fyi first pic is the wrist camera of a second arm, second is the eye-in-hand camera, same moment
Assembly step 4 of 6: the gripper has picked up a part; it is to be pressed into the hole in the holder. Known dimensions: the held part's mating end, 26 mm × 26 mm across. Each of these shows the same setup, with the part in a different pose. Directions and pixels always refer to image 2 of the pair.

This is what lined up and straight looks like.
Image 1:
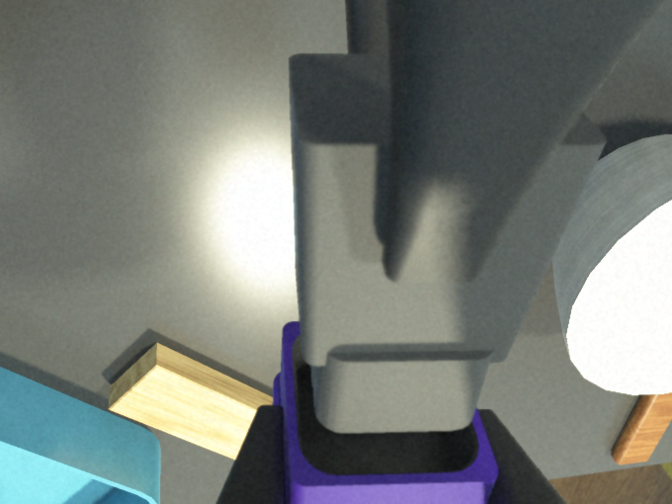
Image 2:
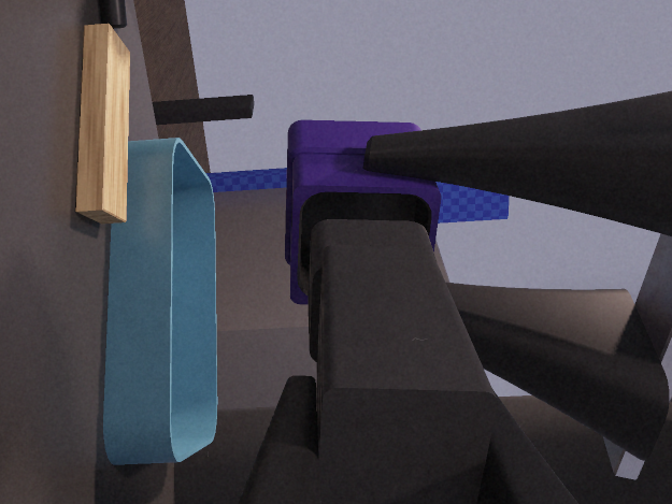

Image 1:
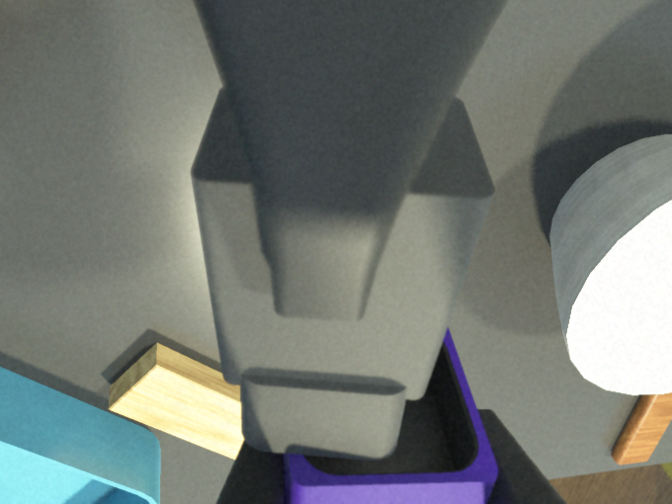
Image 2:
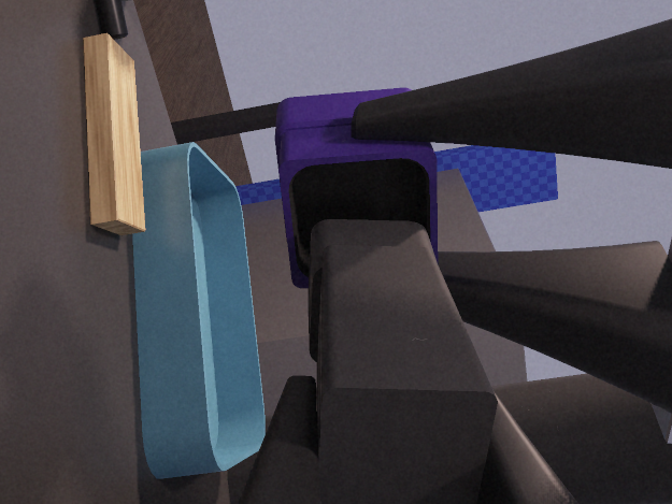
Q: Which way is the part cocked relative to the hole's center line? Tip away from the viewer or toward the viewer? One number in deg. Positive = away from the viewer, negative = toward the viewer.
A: -0.6

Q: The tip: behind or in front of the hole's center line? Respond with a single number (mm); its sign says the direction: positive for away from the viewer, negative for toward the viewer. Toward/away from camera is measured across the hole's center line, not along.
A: +11.0

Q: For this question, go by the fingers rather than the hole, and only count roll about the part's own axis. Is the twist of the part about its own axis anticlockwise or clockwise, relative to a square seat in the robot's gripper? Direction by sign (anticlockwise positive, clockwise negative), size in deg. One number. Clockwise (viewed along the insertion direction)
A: 0.0

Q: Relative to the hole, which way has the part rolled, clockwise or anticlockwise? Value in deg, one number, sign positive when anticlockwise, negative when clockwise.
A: -7.0

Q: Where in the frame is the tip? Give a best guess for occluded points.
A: x=365, y=265

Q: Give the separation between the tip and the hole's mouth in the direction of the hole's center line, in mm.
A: 1.1

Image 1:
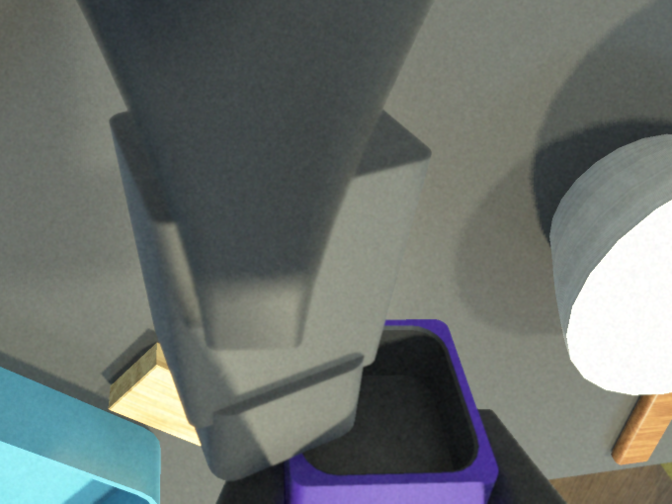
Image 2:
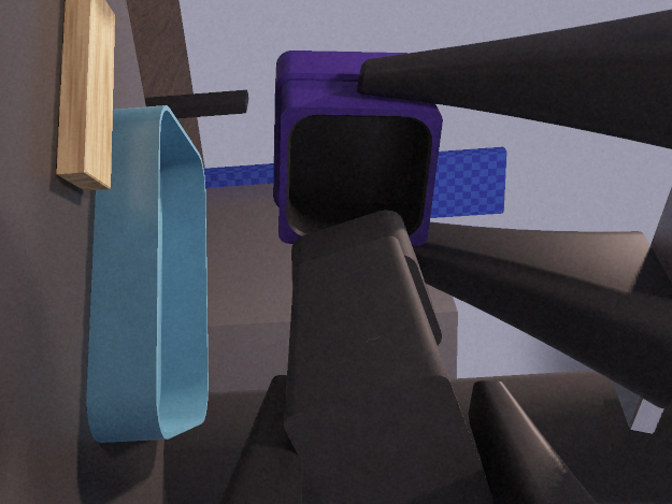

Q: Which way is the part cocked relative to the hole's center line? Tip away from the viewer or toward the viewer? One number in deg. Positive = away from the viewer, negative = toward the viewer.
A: -0.1

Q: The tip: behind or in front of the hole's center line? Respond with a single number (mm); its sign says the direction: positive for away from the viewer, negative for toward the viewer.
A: +21.3

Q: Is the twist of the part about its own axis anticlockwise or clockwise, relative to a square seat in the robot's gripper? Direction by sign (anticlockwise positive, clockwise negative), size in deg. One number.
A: +22.0

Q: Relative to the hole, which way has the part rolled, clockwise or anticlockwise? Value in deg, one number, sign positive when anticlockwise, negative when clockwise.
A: +22.0

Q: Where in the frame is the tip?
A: x=359, y=265

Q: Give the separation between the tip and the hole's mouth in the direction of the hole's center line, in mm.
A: 1.7

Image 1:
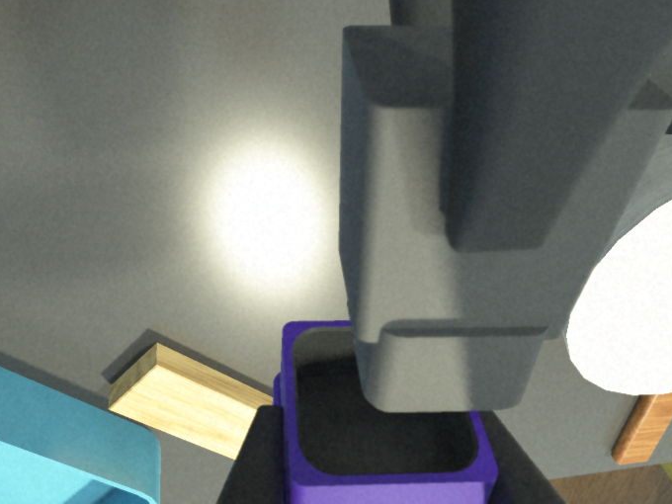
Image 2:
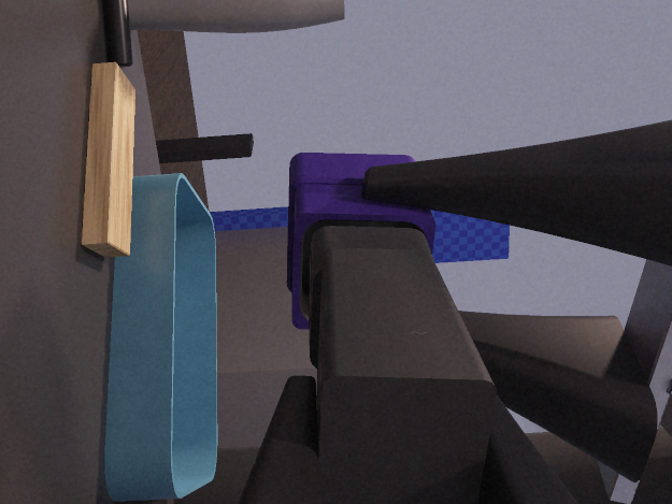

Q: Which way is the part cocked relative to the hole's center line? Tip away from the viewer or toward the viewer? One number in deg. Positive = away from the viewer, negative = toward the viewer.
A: +0.2

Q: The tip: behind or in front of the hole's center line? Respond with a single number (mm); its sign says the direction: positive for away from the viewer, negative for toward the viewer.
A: -7.4

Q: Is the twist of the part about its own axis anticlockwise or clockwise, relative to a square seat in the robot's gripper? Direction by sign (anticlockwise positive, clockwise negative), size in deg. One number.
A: 0.0

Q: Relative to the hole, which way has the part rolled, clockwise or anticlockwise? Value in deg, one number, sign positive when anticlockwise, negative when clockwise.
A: 0.0

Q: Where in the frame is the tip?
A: x=365, y=273

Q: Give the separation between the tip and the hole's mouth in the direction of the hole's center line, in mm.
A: 10.8
